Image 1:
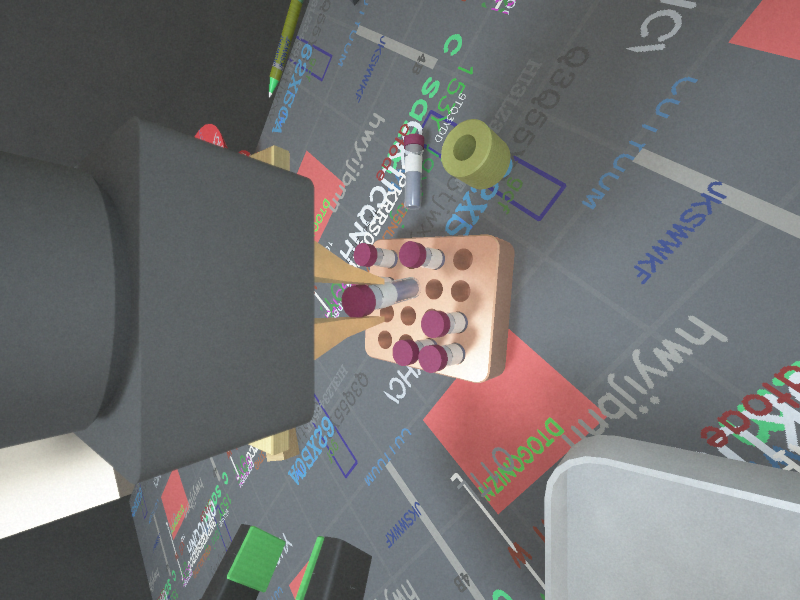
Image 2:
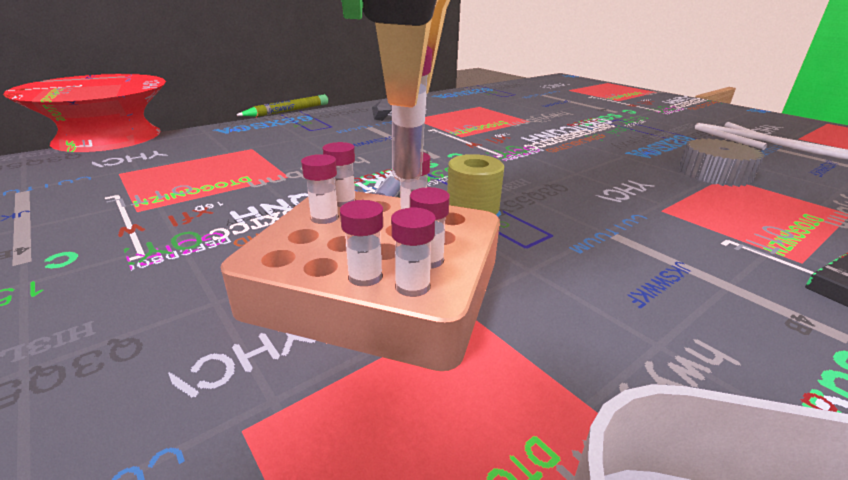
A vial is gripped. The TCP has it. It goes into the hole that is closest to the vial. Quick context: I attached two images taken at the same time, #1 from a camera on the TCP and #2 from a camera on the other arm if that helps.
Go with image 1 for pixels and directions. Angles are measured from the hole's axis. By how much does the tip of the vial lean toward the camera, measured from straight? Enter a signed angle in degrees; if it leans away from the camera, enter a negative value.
-5°
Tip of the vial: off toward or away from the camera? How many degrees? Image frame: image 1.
Away, 5°
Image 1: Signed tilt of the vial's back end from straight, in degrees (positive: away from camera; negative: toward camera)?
-5°
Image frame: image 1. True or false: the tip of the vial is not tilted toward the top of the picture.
False
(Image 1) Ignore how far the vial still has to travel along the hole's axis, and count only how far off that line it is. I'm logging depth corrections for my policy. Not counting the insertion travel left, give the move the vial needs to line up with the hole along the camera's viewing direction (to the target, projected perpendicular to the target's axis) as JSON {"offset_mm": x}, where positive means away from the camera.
{"offset_mm": 2.8}
